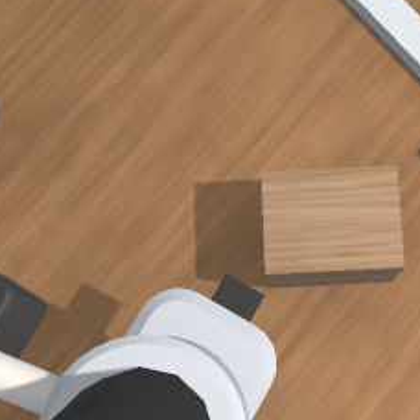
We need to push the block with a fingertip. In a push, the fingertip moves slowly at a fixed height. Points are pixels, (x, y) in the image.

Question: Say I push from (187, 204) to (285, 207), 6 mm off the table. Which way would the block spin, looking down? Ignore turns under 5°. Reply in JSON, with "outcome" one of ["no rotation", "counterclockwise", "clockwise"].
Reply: {"outcome": "clockwise"}
